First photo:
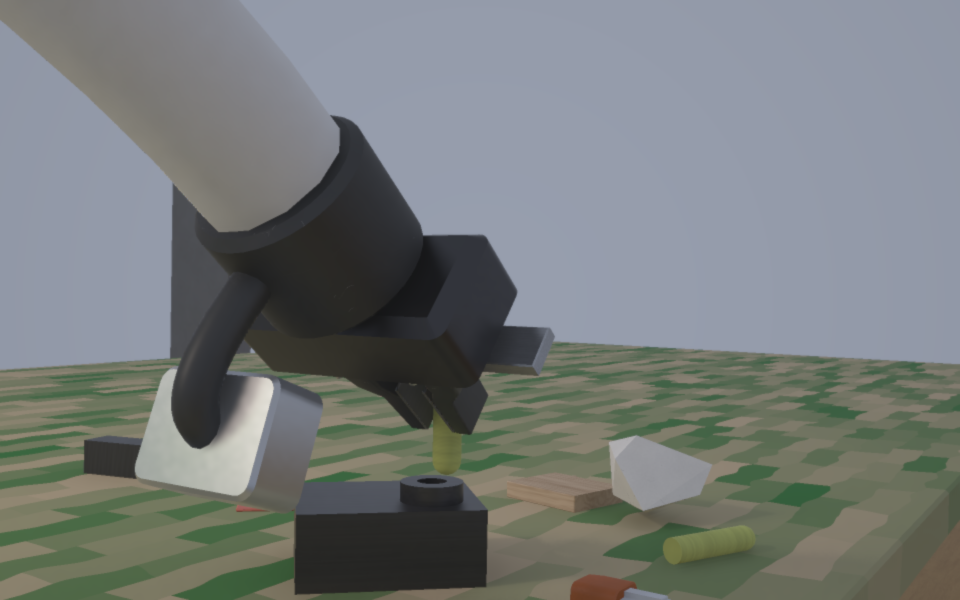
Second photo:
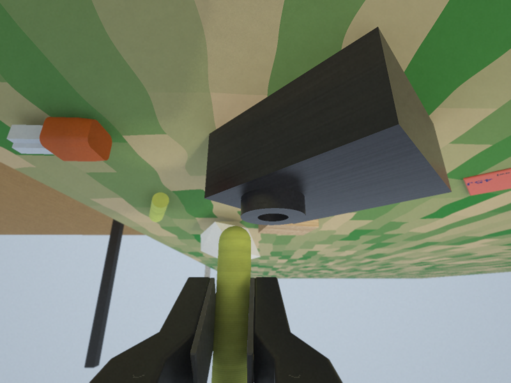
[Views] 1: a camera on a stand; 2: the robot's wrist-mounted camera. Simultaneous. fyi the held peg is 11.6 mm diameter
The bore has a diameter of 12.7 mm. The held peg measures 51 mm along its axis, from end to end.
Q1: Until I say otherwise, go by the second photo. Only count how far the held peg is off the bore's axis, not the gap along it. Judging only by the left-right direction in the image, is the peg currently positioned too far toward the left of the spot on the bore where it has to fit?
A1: Yes
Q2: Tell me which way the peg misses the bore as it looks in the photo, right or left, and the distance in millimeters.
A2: Left, 14.4 millimeters
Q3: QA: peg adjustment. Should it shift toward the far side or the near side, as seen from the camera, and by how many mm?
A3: Far side, 10.0 mm
